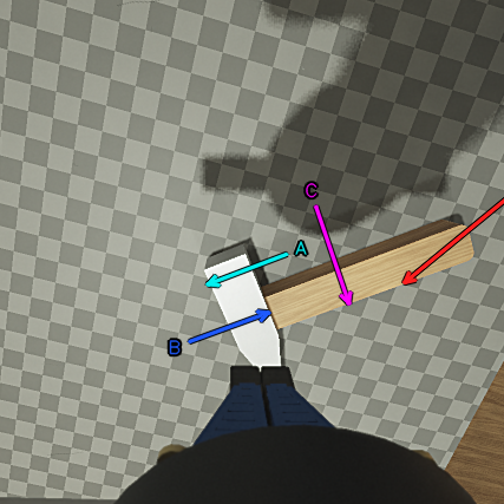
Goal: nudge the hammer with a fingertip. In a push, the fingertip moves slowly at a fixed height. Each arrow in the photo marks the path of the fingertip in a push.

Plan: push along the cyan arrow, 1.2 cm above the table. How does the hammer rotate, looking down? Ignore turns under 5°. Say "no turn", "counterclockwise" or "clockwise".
counterclockwise
